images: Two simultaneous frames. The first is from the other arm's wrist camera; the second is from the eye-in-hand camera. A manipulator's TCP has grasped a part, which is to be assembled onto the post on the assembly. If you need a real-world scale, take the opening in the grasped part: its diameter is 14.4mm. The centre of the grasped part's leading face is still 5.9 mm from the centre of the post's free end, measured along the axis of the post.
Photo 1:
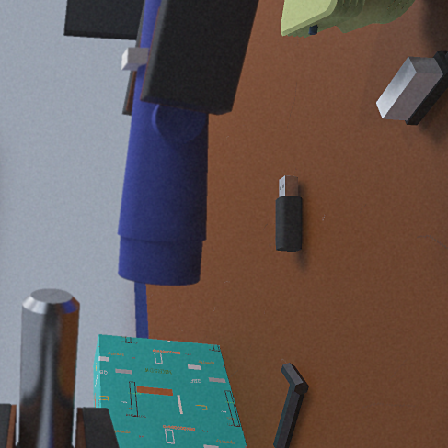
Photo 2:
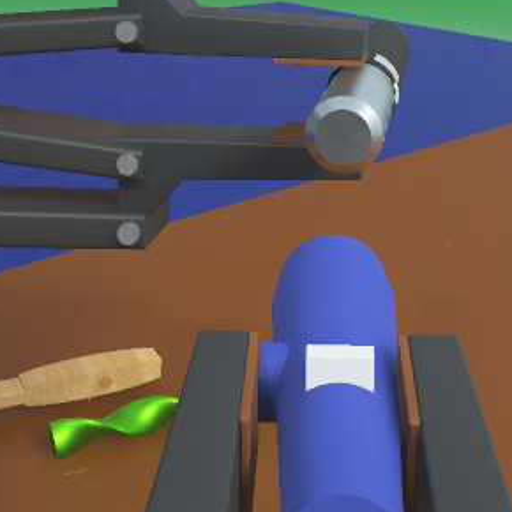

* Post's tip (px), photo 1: x=51, y=295
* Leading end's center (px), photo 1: x=158, y=277
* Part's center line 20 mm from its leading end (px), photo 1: x=164, y=192
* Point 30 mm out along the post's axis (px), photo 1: x=56, y=171
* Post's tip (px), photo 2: x=342, y=137
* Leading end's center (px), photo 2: x=332, y=286
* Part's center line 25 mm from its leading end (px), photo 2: x=335, y=349
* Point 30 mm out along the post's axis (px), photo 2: x=322, y=183
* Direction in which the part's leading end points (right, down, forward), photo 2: [0.02, -0.11, 0.99]
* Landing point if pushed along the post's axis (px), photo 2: x=336, y=274
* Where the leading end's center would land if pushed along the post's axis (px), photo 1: x=155, y=300
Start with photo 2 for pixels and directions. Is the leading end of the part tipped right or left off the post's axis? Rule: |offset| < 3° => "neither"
Left
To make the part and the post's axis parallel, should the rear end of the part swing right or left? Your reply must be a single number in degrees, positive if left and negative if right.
7
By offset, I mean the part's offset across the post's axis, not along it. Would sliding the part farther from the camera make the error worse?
Yes
